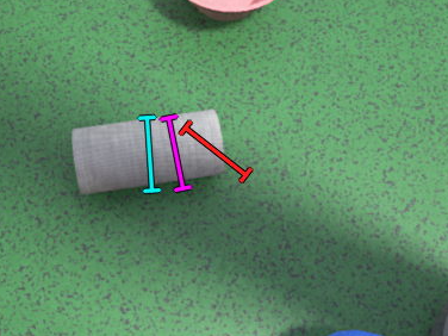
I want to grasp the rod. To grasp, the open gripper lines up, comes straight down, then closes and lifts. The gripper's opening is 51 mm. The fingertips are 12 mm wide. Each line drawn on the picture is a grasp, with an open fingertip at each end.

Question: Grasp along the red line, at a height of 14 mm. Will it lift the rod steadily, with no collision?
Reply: No
